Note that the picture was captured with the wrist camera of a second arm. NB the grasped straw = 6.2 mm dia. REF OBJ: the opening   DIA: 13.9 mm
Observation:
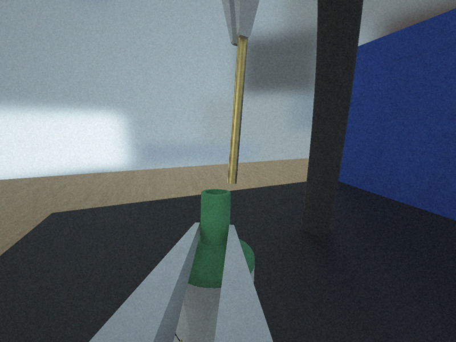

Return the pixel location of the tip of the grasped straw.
(231, 182)
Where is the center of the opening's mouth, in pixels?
(216, 191)
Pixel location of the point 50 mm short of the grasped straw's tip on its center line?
(237, 105)
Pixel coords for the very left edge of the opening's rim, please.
(205, 191)
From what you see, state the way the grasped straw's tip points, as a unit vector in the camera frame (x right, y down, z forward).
[-0.07, 0.99, 0.08]
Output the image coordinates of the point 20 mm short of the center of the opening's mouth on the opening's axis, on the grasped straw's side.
(217, 160)
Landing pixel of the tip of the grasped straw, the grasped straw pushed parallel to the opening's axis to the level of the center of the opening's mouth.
(231, 190)
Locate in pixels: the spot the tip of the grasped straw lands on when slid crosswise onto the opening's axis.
(216, 183)
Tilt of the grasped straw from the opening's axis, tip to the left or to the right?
left
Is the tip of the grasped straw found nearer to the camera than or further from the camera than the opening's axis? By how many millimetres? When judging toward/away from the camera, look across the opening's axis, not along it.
Hard to tell from this view: somewhere between 1 mm further and 14 mm further. A closer look or another angle would help.
